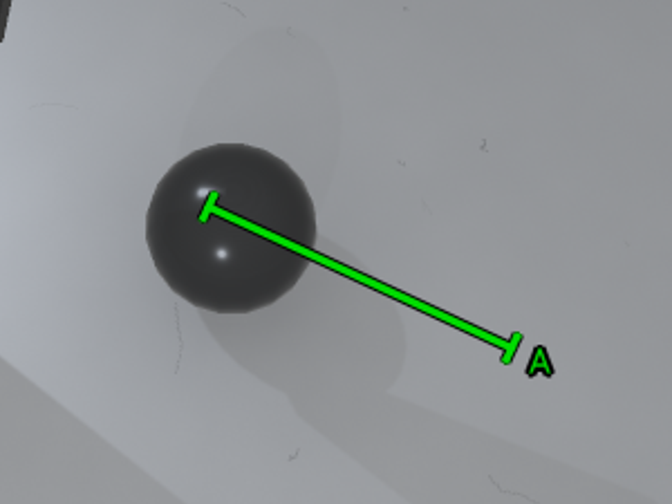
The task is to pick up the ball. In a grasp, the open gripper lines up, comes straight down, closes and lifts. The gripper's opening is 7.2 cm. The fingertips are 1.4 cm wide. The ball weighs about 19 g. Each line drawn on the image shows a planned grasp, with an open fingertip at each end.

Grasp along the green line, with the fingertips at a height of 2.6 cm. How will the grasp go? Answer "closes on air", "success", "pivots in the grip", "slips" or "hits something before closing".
hits something before closing
